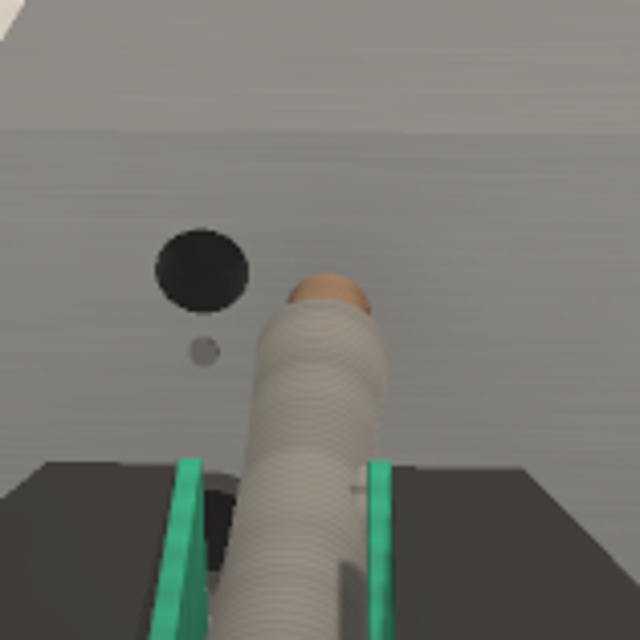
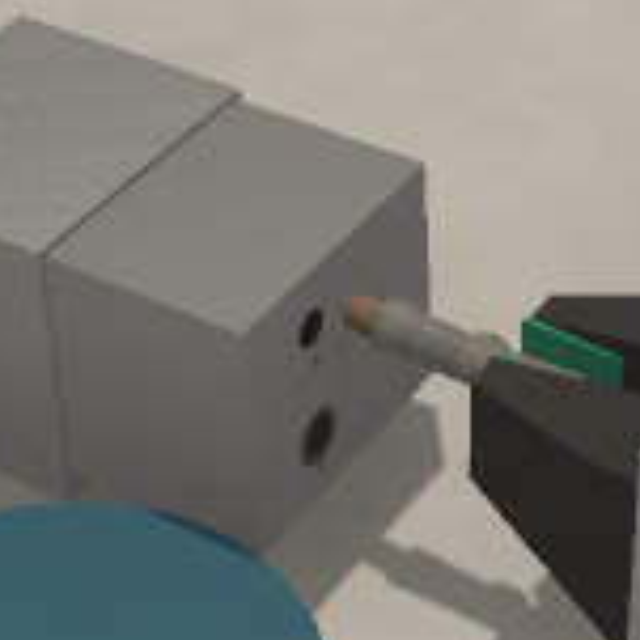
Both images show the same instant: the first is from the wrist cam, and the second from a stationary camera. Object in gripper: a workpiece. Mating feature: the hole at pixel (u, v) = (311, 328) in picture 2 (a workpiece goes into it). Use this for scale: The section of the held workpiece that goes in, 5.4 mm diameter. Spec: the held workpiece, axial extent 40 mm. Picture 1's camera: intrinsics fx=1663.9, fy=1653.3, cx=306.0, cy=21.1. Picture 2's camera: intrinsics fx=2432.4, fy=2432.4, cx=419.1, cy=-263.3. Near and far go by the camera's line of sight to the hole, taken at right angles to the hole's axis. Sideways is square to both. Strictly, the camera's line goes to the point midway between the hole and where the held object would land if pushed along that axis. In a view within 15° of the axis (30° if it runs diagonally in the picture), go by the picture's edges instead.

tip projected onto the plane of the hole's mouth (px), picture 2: [343, 306]
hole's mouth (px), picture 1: [202, 271]
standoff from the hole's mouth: 1.8 mm
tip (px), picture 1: [328, 308]
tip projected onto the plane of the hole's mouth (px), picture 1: [329, 295]
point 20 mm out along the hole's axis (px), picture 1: [168, 444]

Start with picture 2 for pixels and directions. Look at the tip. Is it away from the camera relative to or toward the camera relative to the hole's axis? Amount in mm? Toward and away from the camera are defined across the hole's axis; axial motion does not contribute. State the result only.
away, 7.1 mm

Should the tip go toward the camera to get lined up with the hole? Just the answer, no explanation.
yes
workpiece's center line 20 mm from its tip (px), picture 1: [305, 492]
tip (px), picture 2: [353, 310]

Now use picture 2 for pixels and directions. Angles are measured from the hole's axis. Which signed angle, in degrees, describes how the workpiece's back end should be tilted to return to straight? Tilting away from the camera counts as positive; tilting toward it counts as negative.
+2°

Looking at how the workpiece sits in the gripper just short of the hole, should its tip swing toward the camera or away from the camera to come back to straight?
Its tip should swing 2° toward the camera.
